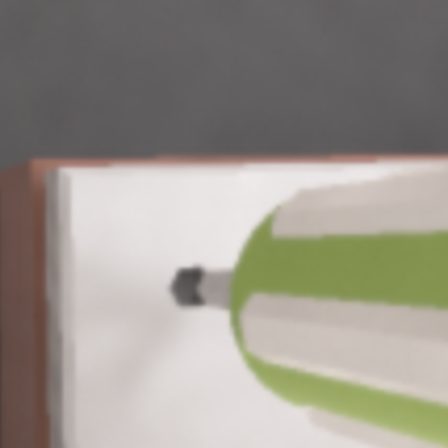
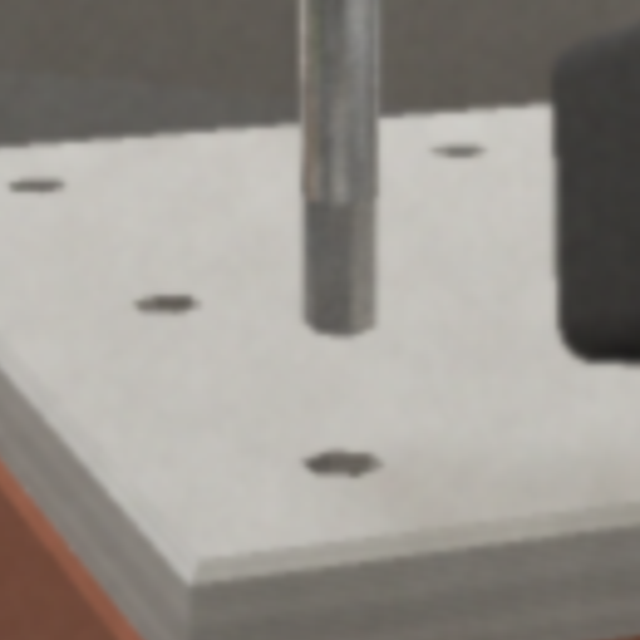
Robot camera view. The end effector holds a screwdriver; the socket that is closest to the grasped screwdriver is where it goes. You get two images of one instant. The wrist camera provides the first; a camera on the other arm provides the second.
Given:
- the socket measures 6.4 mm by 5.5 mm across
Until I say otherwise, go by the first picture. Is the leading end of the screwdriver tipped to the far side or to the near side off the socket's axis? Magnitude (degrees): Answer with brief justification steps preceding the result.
If it were straight, the screwdriver would be seen about 19° from end-on
It's seen about 17° from end-on
Its rear end leans 19 - 17 = 2° to the near side, so its leading end points to the far side
=> Far side, 2 deg

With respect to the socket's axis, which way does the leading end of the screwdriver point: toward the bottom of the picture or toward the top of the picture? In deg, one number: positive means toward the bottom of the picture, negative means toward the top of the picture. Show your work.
Leading end at (216, 287)
50 mm back along its center line: (375, 300)
If it were straight, that would be at (394, 297)
The difference has a component of 4.4 px toward the bottom of the picture
At about 10.81 px/mm, that's 4.4 / 10.81 = 0.4 mm
Its rear end leans asin(0.4 / 50) = 0° that way
=> 0

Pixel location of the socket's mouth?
(191, 287)

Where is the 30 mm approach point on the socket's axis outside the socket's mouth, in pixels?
(273, 291)

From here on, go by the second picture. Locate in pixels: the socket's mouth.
(343, 463)

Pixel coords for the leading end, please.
(339, 327)

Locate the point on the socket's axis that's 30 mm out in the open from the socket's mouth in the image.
(337, 56)

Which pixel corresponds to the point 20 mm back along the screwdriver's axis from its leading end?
(339, 53)

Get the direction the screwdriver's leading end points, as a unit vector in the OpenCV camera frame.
[-0.03, 0.91, 0.41]

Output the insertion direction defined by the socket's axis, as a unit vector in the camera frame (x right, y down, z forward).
[-0.01, 0.93, 0.38]

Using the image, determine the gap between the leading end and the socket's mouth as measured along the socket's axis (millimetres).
10.4 mm

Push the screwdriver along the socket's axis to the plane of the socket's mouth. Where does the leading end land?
(341, 463)

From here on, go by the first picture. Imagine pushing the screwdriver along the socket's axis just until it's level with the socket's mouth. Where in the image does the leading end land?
(191, 286)

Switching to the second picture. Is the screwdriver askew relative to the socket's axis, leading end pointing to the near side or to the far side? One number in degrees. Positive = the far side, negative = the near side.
+2
